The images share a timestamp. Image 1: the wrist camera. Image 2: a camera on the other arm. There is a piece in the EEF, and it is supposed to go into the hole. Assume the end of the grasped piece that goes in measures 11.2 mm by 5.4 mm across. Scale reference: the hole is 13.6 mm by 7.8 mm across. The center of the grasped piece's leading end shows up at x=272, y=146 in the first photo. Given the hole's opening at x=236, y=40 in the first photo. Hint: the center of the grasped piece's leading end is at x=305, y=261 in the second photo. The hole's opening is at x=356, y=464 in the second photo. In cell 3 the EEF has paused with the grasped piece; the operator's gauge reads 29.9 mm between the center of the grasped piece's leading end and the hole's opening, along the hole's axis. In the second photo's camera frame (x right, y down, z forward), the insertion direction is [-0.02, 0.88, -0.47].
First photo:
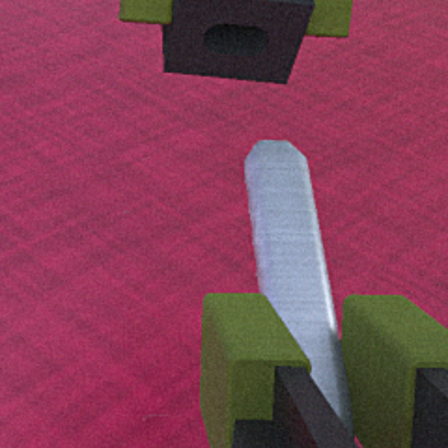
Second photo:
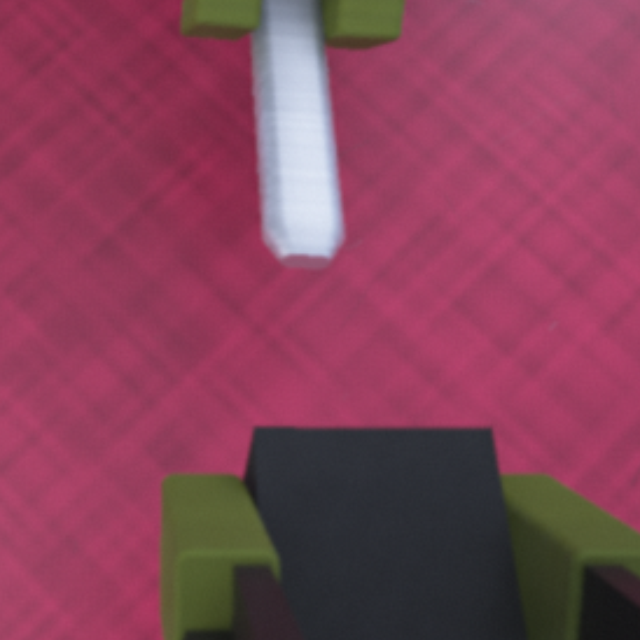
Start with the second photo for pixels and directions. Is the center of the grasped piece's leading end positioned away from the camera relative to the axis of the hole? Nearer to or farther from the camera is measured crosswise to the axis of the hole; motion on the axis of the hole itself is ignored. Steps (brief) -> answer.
The second photo: leading end at x=305, y=261, hole at x=356, y=464
The first photo: leading end at x=272, y=146, hole at x=236, y=40
Let g be the gap along the axis, d the offset away from the second photo's camera, and s the offset to the right in the second photo
s ≈ -4.0 mm
In the second photo it looks 27.7 mm out along the axis: 0.91 g - 0.41 d - 0.01 s = 27.7
In the first photo it looks 19.9 mm out along the axis: 0.63 g + 0.67 d - 0.39 s = 19.9
Solving: g = 30.0 mm, d = -0.8 mm
=> no
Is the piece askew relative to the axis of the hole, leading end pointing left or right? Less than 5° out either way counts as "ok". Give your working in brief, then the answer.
Leading end at x=305, y=261
30 mm back along its center line: x=292, y=93
If it were straight, that would be at x=292, y=93
The difference has a component of 0.0 px left
At about 6.93 px/mm, that's 0.0 / 6.93 = 0.0 mm
Its rear end leans asin(0.0 / 30) = 0° that way
=> ok
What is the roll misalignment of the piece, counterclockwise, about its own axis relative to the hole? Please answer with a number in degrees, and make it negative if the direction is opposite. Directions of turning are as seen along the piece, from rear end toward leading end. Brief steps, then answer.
Across its leading end, its midline runs from x=280, y=259 to x=330, y=262
Matched to the hole, that would run from x=280, y=261 to x=331, y=261
So it's rolled about 6° counterclockwise
=> 6
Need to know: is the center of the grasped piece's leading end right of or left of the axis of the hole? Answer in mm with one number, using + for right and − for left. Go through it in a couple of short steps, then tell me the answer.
Leading end at x=305, y=261, hole at x=356, y=464
Gap along the axis ≈ 29.9 mm
Pushed straight in, it lands at x=322, y=464
Its miss has a component of 33.9 px left
Scale that way ≈ 8.44 px/mm
Offset = 33.9 / 8.44 = 4.0 mm
=> -4.0
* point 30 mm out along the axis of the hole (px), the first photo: x=250, y=145
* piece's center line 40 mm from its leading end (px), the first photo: x=301, y=336
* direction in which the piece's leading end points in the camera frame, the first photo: [0.01, -0.76, 0.65]
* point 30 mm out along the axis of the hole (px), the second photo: x=336, y=261
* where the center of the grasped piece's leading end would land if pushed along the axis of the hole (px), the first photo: x=256, y=41
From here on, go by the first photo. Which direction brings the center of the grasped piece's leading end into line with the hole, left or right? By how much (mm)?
left, 4.0 mm
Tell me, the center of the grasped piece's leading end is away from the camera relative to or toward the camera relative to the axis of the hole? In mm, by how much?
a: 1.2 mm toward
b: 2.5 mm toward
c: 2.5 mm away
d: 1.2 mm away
d
